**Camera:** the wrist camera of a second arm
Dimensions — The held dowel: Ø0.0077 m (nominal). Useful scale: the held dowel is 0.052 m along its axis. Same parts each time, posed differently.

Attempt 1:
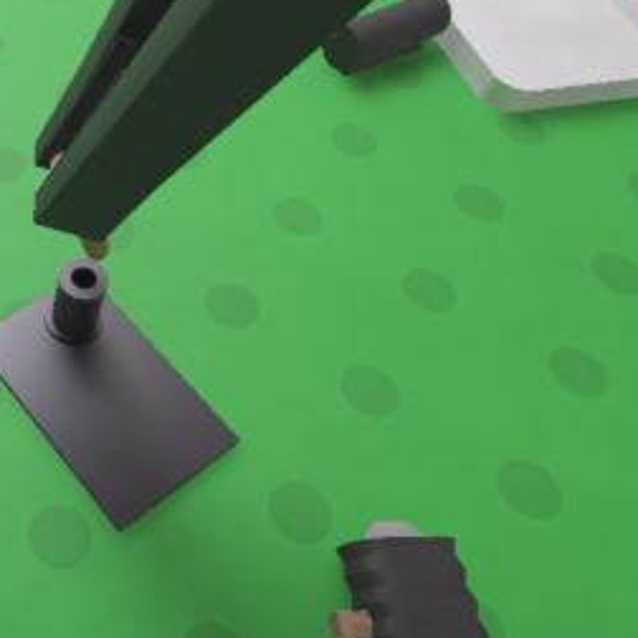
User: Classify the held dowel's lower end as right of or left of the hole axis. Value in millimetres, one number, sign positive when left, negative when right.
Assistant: -2.8
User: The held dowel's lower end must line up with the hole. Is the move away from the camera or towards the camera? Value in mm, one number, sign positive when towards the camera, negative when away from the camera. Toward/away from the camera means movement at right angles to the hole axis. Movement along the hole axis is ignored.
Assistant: 4.6
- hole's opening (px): (83, 277)
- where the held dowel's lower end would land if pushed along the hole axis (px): (95, 268)

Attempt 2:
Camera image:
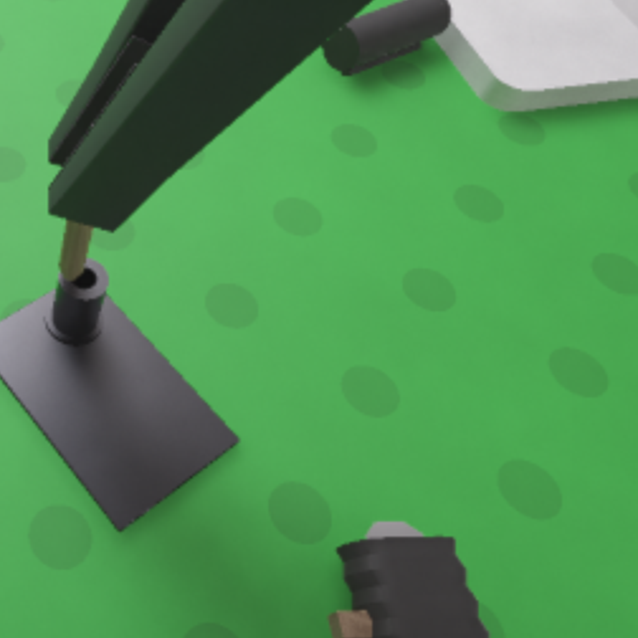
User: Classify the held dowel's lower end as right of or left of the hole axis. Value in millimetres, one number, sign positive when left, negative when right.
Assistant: 4.3
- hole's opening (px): (83, 277)
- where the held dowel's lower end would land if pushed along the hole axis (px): (69, 276)

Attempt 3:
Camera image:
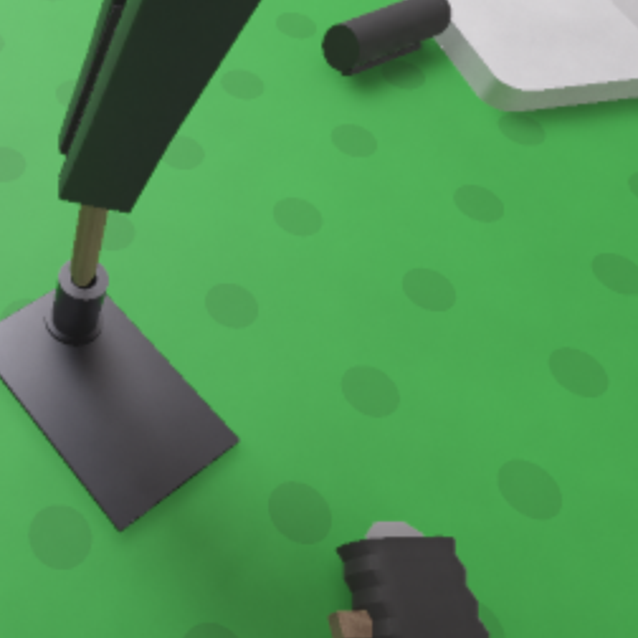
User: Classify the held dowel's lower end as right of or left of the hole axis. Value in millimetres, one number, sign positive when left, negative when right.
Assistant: 0.7
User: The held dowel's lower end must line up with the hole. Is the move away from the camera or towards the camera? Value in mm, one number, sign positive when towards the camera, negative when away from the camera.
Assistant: -3.8
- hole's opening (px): (83, 277)
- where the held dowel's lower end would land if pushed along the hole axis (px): (79, 287)

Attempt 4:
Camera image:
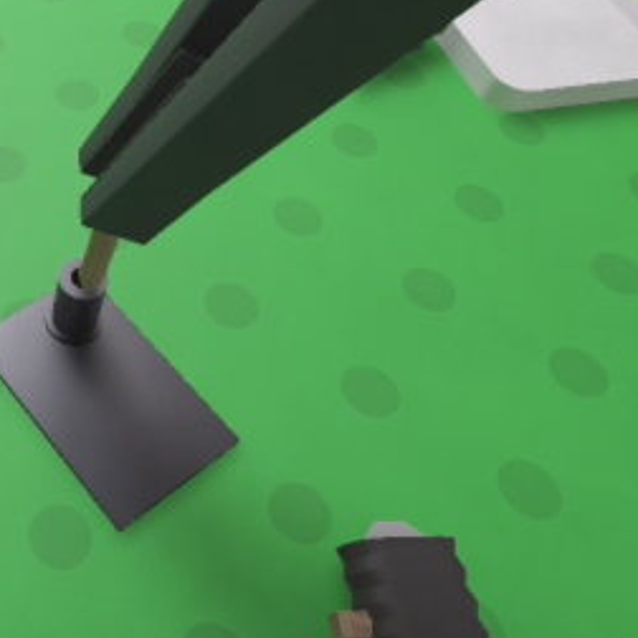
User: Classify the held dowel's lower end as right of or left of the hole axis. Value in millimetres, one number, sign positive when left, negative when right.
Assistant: -1.8
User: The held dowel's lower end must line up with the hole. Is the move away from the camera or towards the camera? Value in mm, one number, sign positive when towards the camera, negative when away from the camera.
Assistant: -2.8
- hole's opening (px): (83, 277)
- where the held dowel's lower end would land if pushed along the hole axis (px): (88, 286)

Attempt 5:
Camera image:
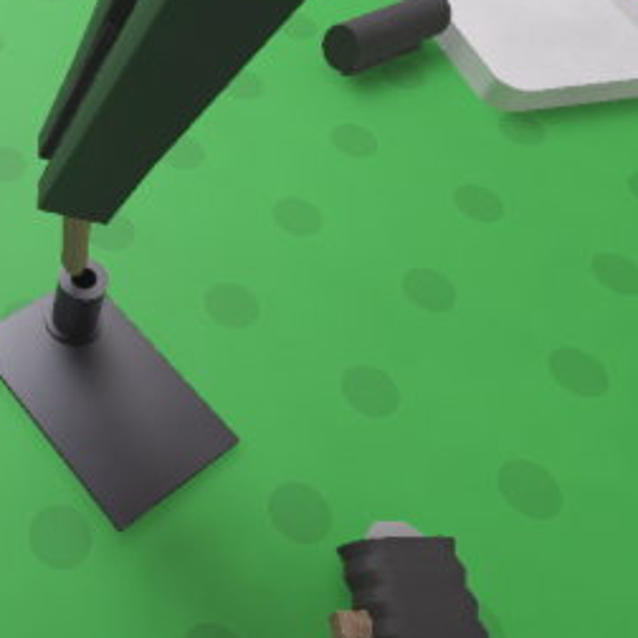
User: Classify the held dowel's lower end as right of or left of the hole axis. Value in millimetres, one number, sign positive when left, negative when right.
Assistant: 3.4
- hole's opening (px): (83, 277)
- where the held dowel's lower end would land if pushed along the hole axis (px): (72, 277)
